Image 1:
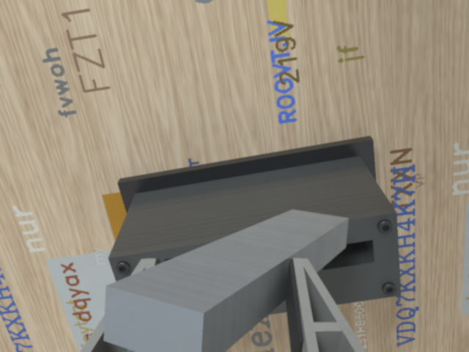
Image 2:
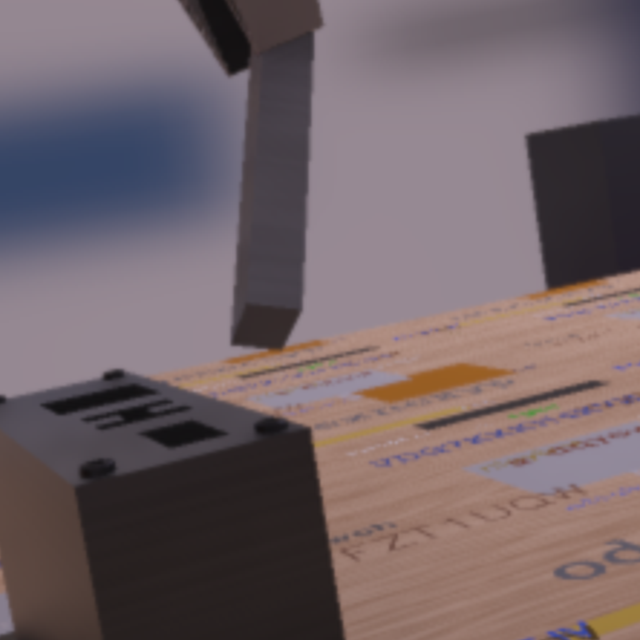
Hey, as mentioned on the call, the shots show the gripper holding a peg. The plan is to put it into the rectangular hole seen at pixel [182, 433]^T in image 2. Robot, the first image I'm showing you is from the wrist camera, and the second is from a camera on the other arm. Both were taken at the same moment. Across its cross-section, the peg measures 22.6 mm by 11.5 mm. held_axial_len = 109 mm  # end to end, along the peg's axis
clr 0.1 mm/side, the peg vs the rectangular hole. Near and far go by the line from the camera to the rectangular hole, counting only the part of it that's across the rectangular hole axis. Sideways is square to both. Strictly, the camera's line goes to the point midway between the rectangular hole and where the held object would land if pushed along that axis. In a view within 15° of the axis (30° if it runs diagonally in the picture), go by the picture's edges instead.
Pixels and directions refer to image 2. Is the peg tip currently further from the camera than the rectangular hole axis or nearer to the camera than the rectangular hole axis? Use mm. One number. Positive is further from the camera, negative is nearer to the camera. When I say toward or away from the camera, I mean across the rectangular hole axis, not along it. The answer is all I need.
19.8
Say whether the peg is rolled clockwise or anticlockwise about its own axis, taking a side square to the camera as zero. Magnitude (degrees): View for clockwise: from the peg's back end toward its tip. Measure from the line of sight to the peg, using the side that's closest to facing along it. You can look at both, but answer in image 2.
9 degrees anticlockwise
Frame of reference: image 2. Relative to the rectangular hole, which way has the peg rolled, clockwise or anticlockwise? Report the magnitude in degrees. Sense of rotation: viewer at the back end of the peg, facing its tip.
10 degrees clockwise
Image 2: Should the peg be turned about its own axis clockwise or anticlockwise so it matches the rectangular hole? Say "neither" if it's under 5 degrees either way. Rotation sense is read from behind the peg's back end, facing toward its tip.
anticlockwise
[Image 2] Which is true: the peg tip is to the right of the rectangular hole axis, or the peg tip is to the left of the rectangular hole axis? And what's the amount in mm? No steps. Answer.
19.8 mm right
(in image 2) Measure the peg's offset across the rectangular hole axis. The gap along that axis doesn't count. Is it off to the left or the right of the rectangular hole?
right
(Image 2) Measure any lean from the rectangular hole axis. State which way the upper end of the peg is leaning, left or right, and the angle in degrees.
Right, 13 degrees
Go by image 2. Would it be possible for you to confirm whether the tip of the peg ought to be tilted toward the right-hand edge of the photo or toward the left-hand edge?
It ought to be tilted toward the right-hand edge.
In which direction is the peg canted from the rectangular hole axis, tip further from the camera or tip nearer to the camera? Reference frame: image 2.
nearer
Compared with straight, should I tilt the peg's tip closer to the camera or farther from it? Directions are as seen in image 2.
Farther from the camera.
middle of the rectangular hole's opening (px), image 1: (347, 255)
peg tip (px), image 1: (318, 227)
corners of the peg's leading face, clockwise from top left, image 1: (292, 209), (348, 218), (345, 247), (290, 237)
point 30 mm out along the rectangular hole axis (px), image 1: (364, 298)
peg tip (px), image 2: (265, 328)
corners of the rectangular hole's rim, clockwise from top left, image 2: (136, 432), (192, 419), (230, 434), (170, 448)
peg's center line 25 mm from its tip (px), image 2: (271, 223)
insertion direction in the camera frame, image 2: [0.16, 0.98, 0.11]
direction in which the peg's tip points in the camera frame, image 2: [-0.03, 0.91, -0.41]
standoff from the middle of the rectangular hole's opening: 15.2 mm
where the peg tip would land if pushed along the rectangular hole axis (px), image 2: (276, 398)
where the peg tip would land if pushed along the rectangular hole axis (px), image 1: (312, 209)
